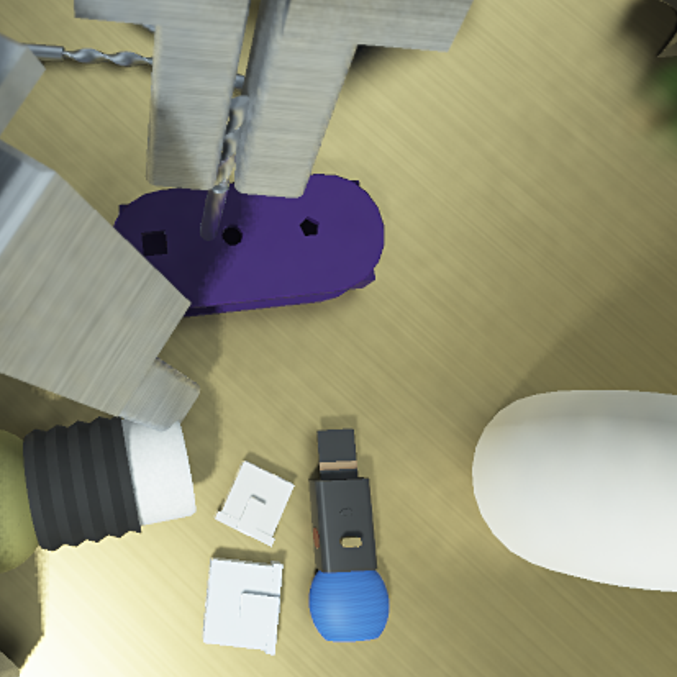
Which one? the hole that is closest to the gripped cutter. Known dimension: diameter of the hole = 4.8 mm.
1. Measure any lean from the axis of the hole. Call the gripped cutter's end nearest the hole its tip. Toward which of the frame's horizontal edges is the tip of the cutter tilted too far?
Toward the bottom edge
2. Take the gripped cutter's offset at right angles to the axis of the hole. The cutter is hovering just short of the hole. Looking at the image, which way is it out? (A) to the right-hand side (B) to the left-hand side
B
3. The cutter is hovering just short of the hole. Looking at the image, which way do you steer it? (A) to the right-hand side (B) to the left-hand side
A
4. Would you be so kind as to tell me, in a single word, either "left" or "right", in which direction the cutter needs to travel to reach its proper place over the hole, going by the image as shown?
right
